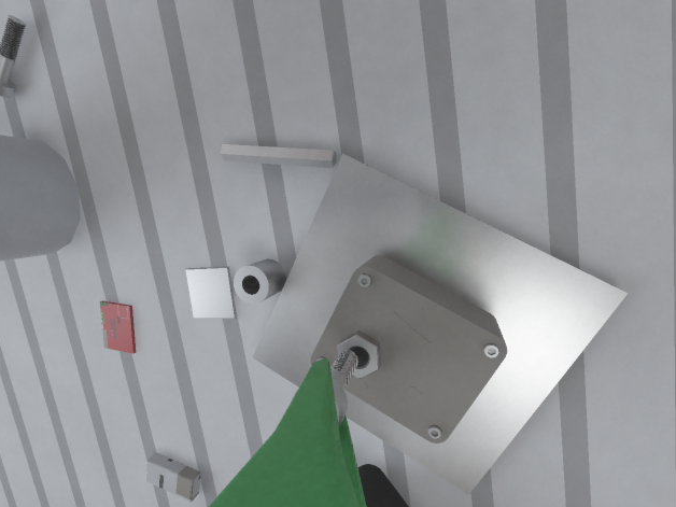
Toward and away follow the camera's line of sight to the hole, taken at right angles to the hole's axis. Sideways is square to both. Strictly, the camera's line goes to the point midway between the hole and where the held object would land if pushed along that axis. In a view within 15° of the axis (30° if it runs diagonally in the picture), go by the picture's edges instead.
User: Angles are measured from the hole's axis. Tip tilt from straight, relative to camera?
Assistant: 6° away from the camera.

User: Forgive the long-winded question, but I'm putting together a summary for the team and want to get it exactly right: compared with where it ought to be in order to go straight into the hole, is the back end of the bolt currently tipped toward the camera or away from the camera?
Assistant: Toward

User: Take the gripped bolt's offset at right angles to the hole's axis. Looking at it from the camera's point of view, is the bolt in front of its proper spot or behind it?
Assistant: behind

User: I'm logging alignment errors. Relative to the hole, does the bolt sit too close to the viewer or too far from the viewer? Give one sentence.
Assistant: It sits too far from the viewer.

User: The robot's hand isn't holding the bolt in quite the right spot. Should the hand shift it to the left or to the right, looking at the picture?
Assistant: It should shift it to the right.

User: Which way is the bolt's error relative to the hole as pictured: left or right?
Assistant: Left
